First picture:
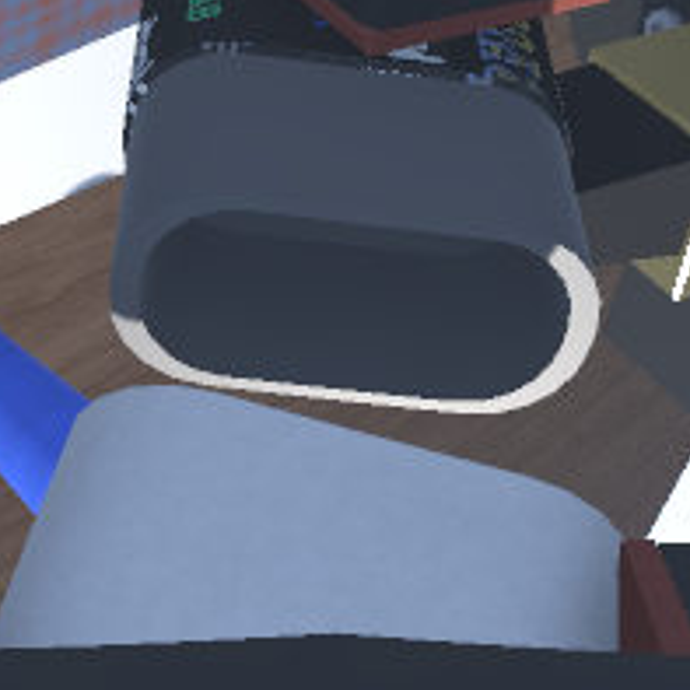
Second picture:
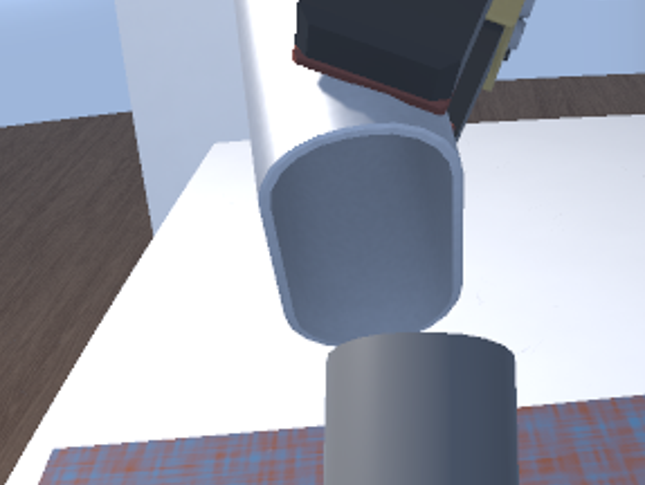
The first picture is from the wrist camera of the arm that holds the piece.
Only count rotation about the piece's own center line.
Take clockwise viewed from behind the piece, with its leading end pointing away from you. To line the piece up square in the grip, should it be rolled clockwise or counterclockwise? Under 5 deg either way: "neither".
counterclockwise

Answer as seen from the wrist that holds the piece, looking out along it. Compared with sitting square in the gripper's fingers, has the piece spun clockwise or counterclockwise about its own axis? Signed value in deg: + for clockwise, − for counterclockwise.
7
